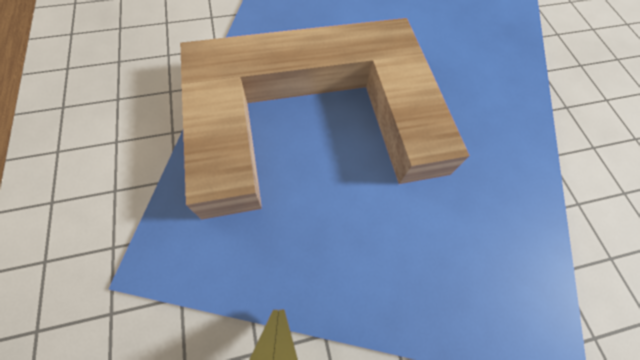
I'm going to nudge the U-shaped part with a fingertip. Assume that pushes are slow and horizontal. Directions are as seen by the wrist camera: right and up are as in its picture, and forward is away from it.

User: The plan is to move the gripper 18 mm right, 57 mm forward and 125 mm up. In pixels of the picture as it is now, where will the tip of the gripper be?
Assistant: [322, 57]

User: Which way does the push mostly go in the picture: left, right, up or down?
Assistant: up

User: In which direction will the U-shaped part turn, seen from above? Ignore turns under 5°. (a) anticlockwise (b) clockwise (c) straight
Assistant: c
